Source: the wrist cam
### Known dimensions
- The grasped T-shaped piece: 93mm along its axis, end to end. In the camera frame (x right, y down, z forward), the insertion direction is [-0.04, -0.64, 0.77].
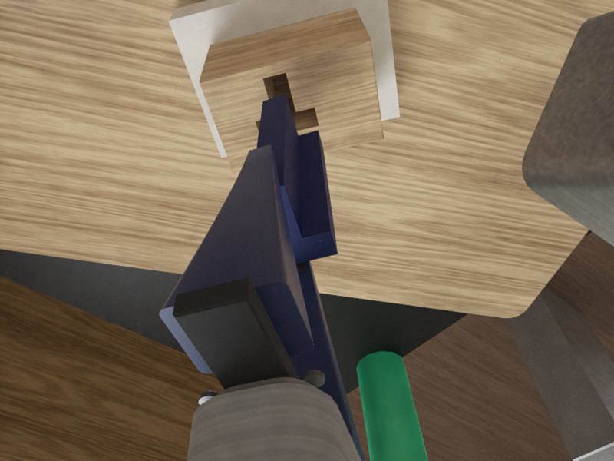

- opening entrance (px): (282, 105)
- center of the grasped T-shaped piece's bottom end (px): (284, 128)
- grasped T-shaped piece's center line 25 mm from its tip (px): (283, 148)
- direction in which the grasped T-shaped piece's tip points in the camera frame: [-0.02, -0.57, 0.82]
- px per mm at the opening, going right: 1.8
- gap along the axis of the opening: 0.0211 m
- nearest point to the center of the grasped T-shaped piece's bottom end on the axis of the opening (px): (282, 122)
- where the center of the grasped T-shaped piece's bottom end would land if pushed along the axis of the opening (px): (283, 110)
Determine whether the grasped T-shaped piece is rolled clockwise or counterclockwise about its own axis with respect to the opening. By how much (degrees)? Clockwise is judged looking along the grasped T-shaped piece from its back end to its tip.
counterclockwise, 2.9 deg
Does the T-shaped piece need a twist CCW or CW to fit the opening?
It needs a 2.9° twist CW.
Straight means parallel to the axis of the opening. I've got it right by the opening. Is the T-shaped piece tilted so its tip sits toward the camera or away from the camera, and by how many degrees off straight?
Tip away from the camera, 5.0°
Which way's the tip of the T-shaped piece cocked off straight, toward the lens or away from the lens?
Away
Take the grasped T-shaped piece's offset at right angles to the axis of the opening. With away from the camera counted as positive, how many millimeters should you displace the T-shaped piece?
-3.0 mm
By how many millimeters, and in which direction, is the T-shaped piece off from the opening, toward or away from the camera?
3.0 mm away from the camera
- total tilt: 5.2 deg
